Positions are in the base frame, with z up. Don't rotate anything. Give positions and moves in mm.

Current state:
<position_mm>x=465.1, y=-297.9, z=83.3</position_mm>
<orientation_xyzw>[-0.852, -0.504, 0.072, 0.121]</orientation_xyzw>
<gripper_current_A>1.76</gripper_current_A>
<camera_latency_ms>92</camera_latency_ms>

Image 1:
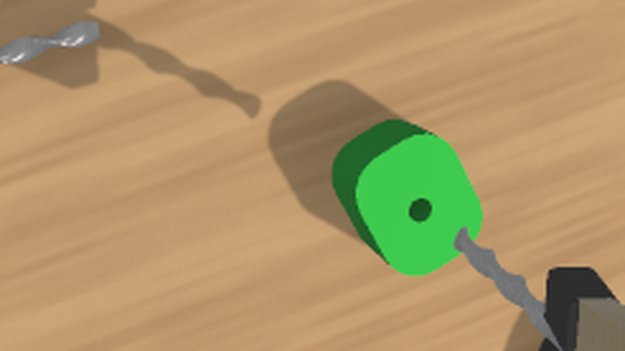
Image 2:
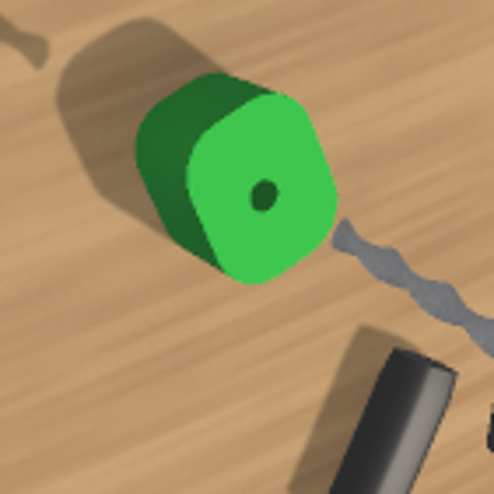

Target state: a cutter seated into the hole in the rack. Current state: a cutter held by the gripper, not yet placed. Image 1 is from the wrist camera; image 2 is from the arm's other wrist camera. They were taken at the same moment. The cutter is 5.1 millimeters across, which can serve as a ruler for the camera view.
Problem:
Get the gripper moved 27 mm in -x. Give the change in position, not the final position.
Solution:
x=-27.0, y=0.0, z=0.0
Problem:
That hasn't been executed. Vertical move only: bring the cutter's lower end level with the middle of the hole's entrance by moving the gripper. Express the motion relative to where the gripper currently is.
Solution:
x=0.0, y=0.0, z=-21.7
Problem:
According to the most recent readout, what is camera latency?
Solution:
92 ms
